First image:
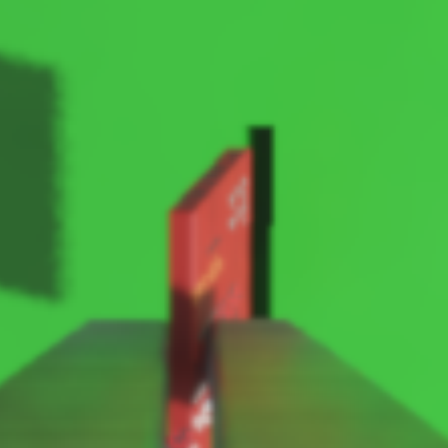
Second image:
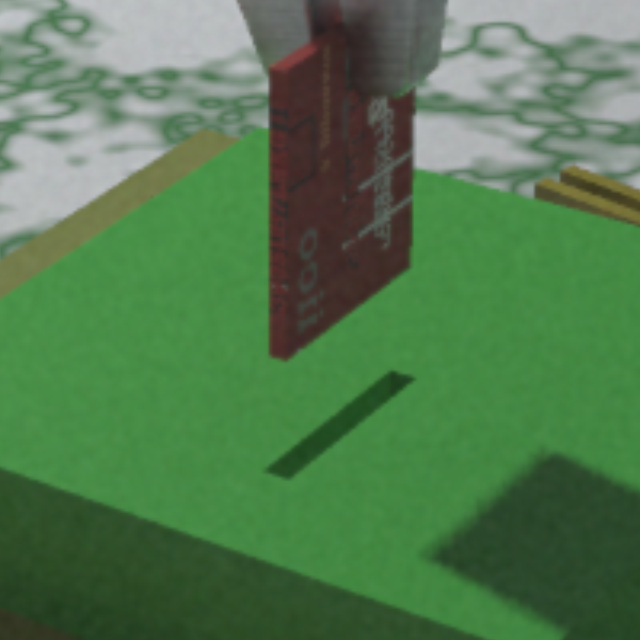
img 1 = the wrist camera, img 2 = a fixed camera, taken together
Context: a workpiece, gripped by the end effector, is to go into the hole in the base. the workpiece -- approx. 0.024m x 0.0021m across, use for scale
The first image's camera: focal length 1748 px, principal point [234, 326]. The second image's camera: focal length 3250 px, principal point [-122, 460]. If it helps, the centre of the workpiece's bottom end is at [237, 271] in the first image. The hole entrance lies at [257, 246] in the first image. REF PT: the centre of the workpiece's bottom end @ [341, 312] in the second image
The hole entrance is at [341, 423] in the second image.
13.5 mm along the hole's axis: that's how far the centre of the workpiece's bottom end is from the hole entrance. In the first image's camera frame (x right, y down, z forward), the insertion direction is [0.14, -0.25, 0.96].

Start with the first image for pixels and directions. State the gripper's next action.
It's lined up and straight, so slide it straight in.
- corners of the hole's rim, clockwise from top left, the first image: [243, 124], [275, 125], [271, 364], [240, 363]
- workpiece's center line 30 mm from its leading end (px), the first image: [185, 355]
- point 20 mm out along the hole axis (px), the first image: [229, 291]
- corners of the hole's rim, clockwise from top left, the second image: [262, 471], [390, 370], [416, 378], [289, 480]
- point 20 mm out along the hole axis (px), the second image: [343, 254]
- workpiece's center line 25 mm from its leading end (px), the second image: [344, 90]
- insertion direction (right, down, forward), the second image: [0.06, 0.86, 0.51]
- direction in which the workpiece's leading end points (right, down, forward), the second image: [0.06, 0.86, 0.51]
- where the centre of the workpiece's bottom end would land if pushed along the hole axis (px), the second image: [340, 425]
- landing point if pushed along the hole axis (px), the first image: [256, 242]
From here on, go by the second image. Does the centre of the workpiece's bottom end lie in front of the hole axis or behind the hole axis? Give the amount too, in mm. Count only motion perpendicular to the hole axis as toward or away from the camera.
in front, 0.4 mm
